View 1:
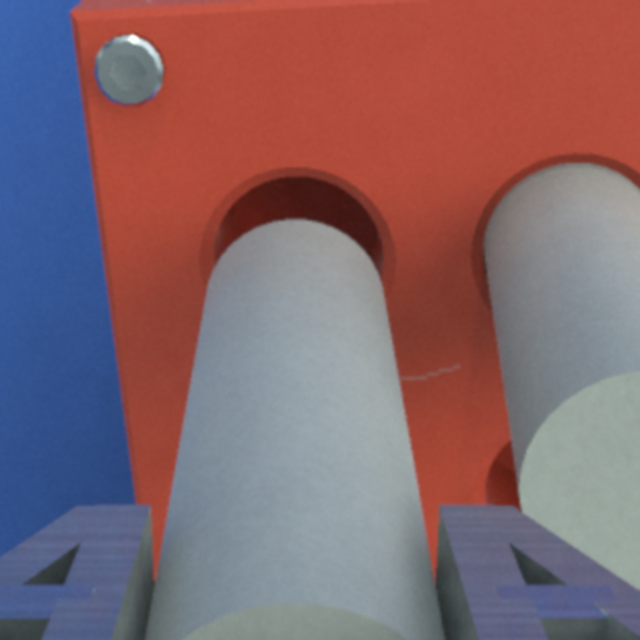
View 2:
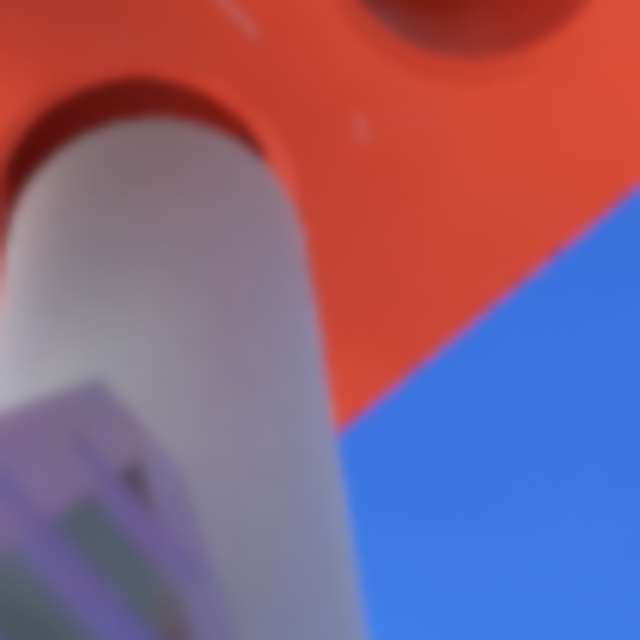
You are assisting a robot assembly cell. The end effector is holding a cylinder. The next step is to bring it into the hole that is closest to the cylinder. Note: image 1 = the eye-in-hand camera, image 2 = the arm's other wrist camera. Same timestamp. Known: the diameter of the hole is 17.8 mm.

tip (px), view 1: (294, 307)
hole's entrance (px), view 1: (297, 264)
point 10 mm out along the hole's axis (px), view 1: (290, 298)
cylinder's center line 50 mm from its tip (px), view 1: (294, 549)
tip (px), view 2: (156, 262)
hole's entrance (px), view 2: (138, 218)
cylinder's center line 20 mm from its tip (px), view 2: (154, 391)
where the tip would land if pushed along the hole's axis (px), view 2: (145, 204)
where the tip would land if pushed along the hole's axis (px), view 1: (301, 272)
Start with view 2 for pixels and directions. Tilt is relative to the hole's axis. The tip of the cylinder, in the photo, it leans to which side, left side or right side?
right
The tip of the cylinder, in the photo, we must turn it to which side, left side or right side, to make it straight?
left
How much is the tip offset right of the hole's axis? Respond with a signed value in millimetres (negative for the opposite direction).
+0.6
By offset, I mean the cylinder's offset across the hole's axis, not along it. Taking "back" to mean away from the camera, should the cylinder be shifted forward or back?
back
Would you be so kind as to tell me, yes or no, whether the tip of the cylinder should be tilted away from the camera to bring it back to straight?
No
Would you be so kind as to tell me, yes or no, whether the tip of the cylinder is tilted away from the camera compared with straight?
Yes
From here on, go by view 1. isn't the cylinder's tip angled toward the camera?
no
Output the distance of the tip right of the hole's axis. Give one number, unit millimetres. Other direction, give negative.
+0.6
